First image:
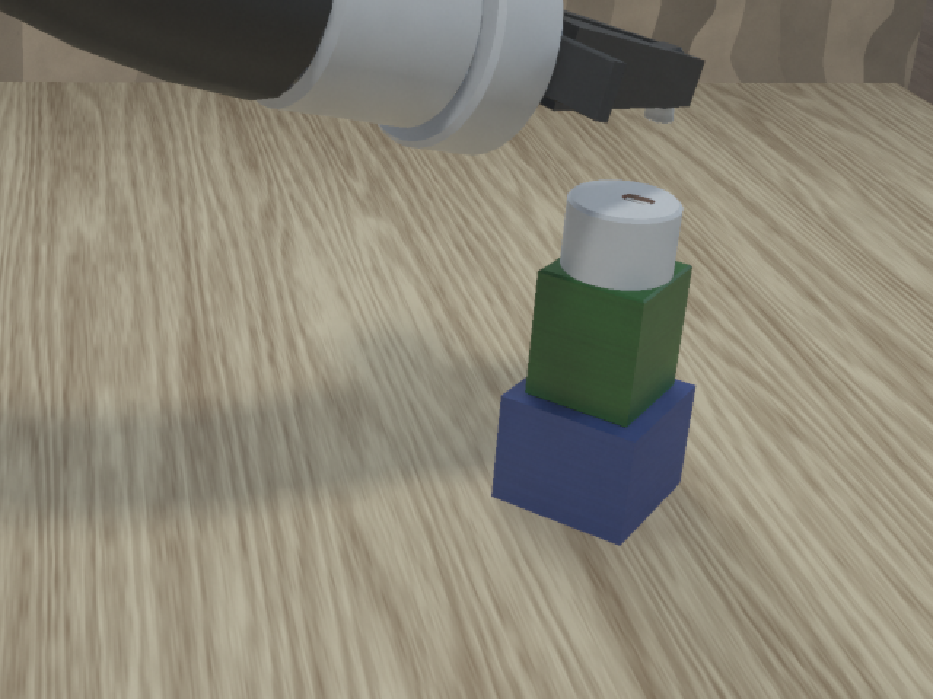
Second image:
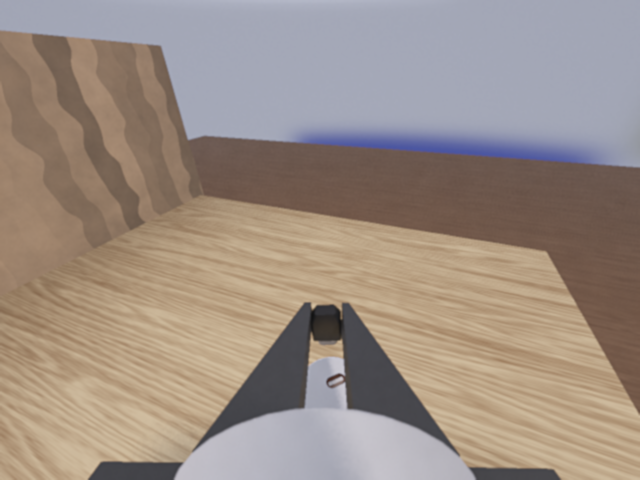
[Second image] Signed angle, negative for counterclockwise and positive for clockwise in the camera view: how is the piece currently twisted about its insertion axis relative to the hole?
25°

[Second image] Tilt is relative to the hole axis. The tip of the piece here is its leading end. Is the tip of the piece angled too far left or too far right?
Too far right

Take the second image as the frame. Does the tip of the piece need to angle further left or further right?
Further left

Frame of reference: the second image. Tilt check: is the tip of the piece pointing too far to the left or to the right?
right

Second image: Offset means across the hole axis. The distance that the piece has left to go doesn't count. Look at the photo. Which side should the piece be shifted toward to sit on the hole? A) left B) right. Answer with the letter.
B

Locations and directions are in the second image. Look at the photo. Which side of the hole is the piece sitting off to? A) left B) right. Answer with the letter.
A

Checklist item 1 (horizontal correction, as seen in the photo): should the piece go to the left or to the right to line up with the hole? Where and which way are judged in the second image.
Right

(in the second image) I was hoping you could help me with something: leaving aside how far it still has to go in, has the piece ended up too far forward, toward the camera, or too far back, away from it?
back

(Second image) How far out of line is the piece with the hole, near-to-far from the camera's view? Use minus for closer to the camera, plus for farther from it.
+9 mm

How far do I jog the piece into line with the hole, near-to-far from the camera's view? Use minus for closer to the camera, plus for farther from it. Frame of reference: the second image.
-9 mm
